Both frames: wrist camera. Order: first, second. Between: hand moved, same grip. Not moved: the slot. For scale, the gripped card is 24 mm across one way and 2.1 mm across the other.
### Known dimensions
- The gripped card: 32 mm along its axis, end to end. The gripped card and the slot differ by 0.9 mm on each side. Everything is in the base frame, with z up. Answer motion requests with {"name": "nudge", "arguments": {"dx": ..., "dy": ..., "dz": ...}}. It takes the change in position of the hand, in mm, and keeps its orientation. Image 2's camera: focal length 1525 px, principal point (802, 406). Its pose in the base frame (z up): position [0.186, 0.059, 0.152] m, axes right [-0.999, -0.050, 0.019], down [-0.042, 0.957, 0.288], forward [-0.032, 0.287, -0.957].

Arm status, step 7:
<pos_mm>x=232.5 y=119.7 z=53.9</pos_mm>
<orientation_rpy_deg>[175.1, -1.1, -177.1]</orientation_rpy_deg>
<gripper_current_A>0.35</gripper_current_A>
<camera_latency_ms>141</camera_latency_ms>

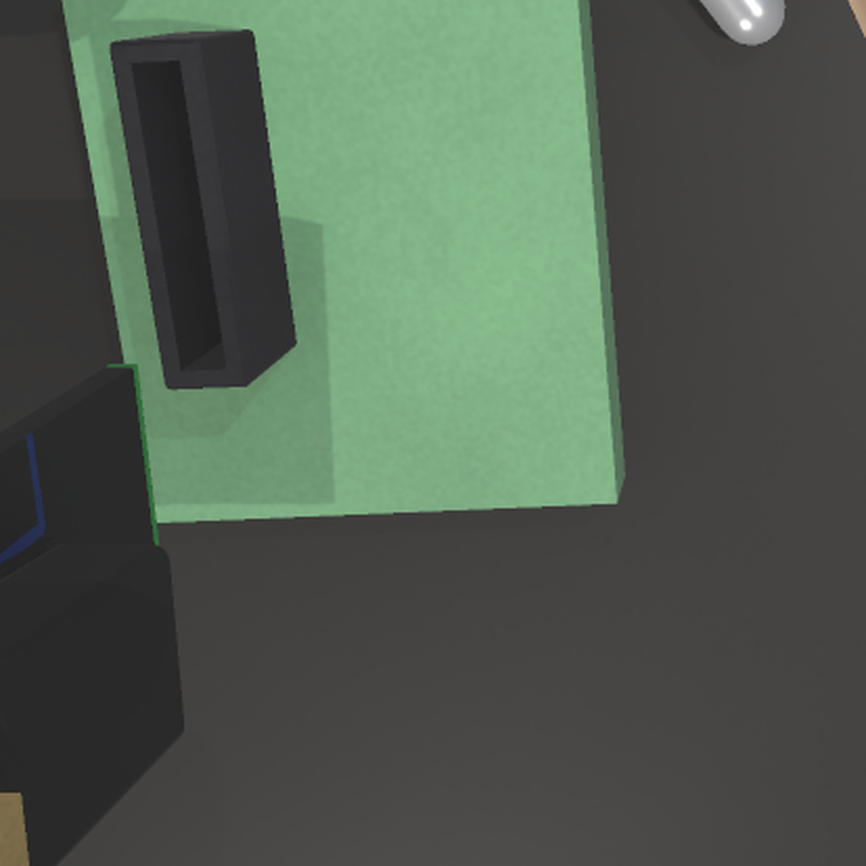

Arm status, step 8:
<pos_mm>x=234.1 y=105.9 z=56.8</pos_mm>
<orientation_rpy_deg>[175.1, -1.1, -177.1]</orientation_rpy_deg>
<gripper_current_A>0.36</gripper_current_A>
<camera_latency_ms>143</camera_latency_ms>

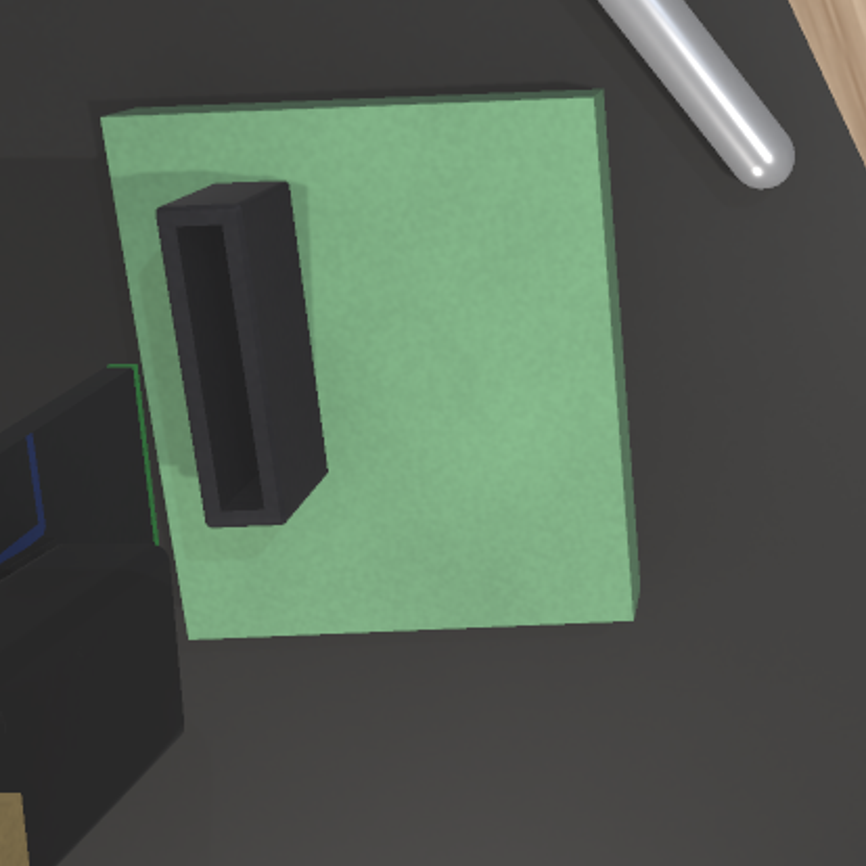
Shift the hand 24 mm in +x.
{"name": "nudge", "arguments": {"dx": 24.0, "dy": 0.0, "dz": 0.0}}

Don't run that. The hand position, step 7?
x=232.5 y=119.7 z=53.9
